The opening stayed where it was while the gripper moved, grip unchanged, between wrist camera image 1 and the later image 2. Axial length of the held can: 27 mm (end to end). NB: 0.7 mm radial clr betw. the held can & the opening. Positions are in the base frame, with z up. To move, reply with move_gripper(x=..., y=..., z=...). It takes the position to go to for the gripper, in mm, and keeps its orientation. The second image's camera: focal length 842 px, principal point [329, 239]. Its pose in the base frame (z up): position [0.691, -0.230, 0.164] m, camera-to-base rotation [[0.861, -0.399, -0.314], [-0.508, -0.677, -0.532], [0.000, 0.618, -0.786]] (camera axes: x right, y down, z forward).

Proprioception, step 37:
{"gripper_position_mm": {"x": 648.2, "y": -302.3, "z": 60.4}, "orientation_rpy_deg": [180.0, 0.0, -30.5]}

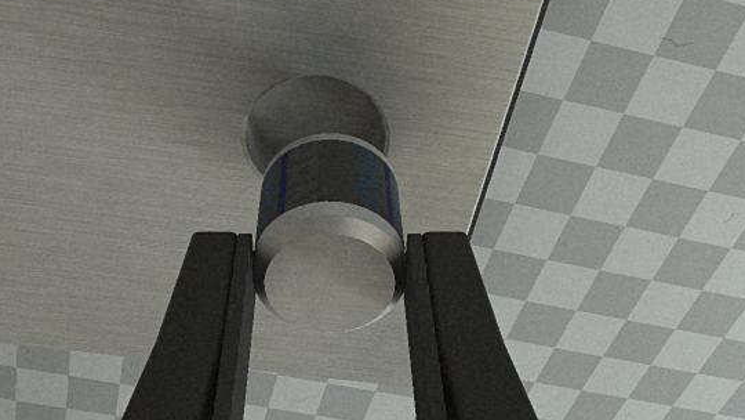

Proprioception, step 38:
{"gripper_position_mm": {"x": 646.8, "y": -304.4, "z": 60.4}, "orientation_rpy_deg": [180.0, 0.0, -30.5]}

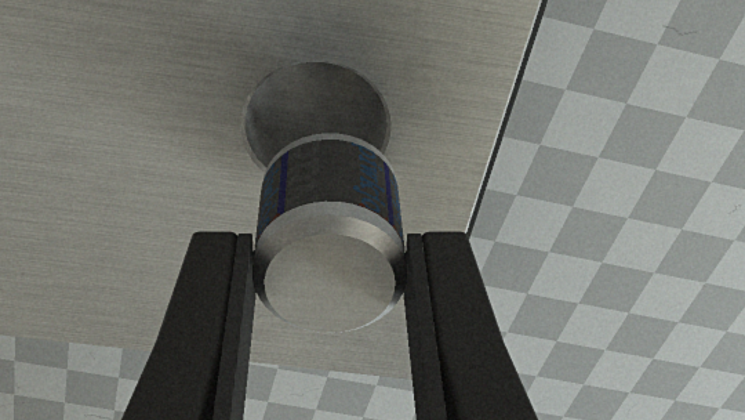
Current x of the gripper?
646.8 mm

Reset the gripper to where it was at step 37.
move_gripper(x=648.2, y=-302.3, z=60.4)

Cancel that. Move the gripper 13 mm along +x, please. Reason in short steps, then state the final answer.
Now at {"x": 646.8, "y": -304.4, "z": 60.4}
Move by {"x": 13.0, "y": 0.0, "z": 0.0}
x: 646.8 + 13.0 = 659.8
y: -304.4 + 0.0 = -304.4
z: 60.4 + 0.0 = 60.4
Final answer: move_gripper(x=659.8, y=-304.4, z=60.4)
